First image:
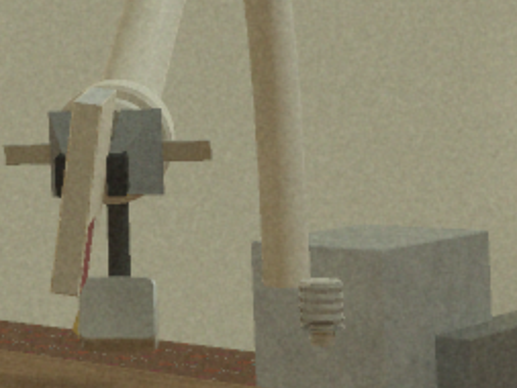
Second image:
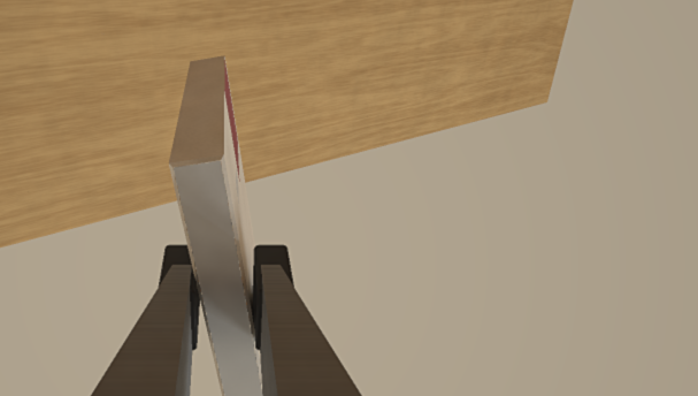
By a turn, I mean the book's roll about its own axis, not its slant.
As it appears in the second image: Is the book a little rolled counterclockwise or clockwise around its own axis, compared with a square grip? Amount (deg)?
counterclockwise, 9°
